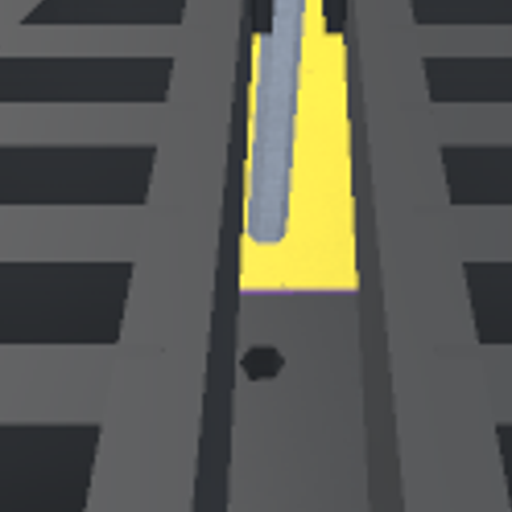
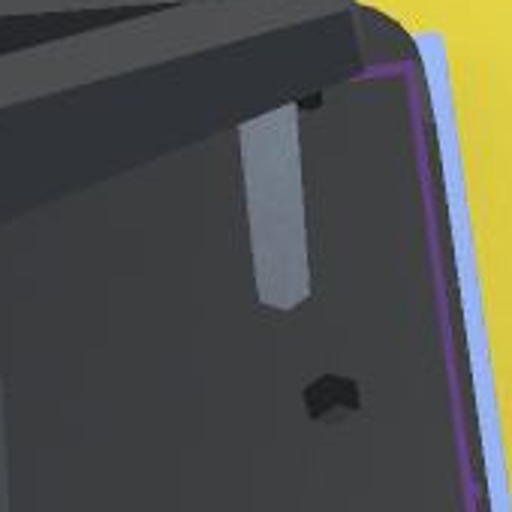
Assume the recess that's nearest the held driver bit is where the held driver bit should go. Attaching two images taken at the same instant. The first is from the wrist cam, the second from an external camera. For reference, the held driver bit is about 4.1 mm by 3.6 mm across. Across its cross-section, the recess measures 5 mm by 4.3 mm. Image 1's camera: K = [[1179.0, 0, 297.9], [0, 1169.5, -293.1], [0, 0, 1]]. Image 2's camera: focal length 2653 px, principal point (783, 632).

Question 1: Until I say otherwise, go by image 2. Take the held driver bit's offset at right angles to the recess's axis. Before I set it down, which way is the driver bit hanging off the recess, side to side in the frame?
Left
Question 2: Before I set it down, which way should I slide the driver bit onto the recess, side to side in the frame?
Right
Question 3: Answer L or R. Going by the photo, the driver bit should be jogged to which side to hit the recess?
R
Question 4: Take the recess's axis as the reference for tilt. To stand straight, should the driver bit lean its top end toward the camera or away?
away
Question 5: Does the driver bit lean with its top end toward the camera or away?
toward
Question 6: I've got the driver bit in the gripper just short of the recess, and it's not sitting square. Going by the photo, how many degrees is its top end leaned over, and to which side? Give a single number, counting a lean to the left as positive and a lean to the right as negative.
-6°
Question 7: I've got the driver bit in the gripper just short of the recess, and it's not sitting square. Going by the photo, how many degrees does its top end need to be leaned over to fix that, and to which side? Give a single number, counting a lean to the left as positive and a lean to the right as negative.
6°
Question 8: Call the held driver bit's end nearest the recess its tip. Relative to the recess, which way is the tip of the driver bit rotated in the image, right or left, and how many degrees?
Left, 6 degrees
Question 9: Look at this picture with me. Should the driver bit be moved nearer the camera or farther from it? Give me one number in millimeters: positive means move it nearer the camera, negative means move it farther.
-1 mm
